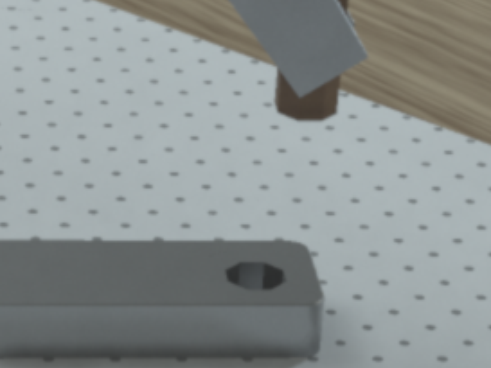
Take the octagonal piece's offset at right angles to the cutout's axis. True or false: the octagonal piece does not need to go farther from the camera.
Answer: True
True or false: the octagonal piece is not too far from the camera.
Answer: False
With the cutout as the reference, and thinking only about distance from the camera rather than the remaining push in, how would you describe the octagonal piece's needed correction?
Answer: Closer to the camera
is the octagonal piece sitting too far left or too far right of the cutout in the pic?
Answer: too far right
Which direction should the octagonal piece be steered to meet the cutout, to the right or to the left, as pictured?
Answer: It should be steered to the left.
